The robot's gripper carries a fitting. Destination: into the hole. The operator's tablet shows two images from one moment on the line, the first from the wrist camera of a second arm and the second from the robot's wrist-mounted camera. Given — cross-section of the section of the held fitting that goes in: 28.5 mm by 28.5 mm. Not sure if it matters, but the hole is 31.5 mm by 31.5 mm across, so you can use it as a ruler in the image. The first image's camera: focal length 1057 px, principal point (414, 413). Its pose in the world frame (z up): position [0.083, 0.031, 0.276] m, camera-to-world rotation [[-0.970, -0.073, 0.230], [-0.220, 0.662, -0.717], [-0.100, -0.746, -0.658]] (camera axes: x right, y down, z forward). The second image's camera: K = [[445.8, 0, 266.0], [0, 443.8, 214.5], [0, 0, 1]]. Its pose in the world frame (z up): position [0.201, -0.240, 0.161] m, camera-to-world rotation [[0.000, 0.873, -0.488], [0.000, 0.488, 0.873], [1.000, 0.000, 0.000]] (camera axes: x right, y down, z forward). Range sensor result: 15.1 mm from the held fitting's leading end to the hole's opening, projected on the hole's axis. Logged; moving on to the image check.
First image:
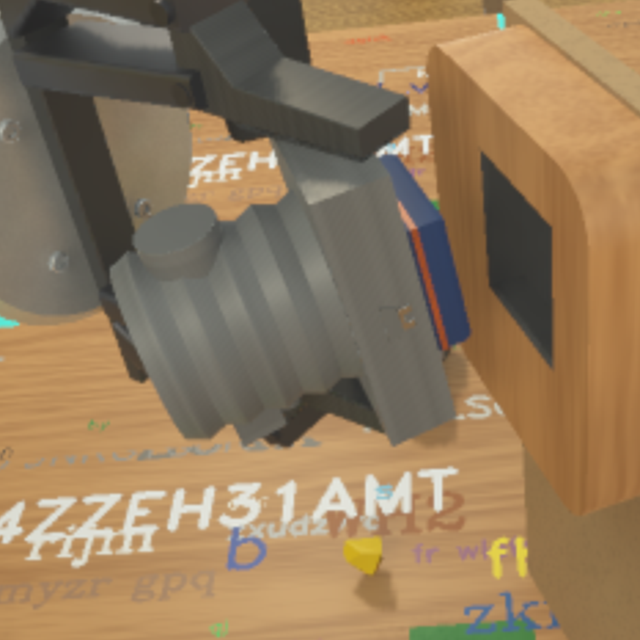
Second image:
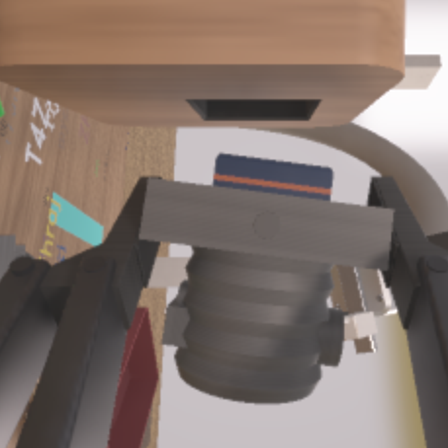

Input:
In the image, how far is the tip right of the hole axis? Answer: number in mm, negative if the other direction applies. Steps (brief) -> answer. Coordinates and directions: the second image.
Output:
Tip at (274, 164), hole at (255, 111)
Gap along the axis ≈ 15.1 mm
Pushed straight in, it lands at (274, 107)
Its miss has a component of 19.4 px right
Scale that way ≈ 3.64 px/mm
Offset = 19.4 / 3.64 = 5.3 mm
=> 5.3

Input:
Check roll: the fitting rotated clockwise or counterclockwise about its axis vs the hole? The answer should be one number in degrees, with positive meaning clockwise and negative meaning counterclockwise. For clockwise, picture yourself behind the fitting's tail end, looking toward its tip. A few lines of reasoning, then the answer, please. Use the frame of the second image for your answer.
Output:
Across its tip, its midline runs from (225, 157) to (324, 170)
Matched to the hole, that would run from (225, 157) to (324, 170)
So it's rolled about 0°
=> 0

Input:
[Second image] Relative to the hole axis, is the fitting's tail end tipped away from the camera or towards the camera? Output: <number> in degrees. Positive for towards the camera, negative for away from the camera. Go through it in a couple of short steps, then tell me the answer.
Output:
Tip at (274, 164)
50 mm back along its center line: (250, 344)
If it were straight, that would be at (274, 344)
The difference has a component of 0.9 px towards the camera
At about 1.26 px/mm, that's 0.9 / 1.26 = 0.7 mm
Its tail end leans asin(0.7 / 50) = 1° that way, so its tip points away from the camera
=> 1

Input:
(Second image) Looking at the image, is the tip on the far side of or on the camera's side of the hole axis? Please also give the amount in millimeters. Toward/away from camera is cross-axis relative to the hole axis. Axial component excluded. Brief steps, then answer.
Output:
The second image: tip at (274, 164), hole at (255, 111)
The first image: tip at (434, 243), hole at (516, 259)
Let g be the gap along the axis, d the offset away from the second image's camera, and s the offset to the right in the second image
s ≈ 5.3 mm
In the second image it looks 13.9 mm out along the axis: 0.99 g + 0.17 d = 13.9
In the first image it looks -7.6 mm across the axis (down is positive): 0.58 d - 0.81 s = -7.6
Solving: g = 15.0 mm, d = -5.7 mm
=> 5.7 mm to the camera's side

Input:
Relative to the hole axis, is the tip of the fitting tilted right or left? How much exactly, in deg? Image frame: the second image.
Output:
7° right

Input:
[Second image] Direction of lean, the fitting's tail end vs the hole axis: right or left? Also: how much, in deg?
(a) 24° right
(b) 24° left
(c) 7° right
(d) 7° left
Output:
d

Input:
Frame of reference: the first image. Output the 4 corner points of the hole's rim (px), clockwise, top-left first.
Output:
(482, 154), (549, 228), (551, 366), (490, 285)

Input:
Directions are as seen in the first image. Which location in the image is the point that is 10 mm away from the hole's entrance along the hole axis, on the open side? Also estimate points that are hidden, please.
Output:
(470, 273)

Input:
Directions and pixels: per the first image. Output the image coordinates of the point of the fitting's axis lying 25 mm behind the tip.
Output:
(316, 290)

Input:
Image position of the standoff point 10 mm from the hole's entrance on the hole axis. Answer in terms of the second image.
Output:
(255, 147)

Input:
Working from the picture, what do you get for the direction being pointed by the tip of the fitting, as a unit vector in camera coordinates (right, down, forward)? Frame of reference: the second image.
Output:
[0.13, -0.99, -0.04]

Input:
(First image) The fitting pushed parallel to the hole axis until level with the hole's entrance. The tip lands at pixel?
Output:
(504, 223)

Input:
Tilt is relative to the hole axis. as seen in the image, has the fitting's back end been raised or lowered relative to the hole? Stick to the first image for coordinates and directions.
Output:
it's been lowered.

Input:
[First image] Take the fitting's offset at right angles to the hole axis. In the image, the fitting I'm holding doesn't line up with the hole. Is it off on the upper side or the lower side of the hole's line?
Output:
upper

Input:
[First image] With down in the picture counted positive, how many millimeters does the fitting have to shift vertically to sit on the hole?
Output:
7.5 mm
